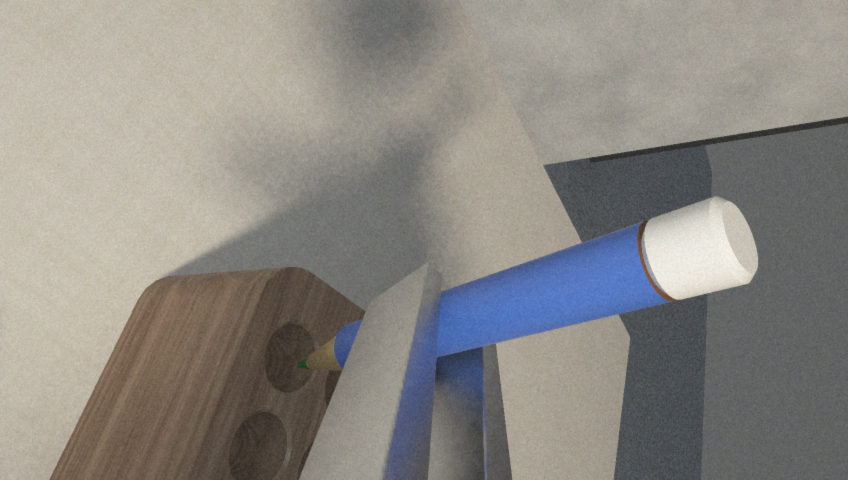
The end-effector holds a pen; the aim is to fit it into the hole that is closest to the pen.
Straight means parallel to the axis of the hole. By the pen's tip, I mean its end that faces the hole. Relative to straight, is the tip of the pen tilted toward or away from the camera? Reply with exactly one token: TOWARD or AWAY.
AWAY
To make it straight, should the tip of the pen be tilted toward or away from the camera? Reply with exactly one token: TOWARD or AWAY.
TOWARD
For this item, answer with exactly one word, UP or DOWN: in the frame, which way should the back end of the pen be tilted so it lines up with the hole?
DOWN
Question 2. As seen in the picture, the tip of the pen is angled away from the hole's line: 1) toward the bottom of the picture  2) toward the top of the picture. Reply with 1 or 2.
1
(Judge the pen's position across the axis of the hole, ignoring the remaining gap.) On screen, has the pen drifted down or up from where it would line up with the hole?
Down
